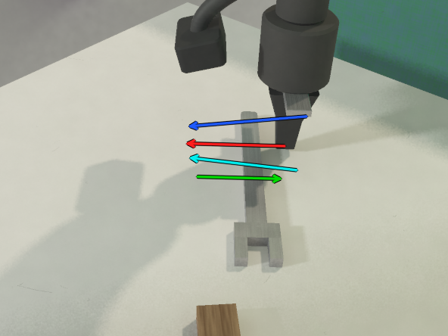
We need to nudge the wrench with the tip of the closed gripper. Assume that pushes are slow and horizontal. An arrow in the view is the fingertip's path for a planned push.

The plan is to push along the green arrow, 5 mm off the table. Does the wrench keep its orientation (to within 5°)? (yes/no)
no
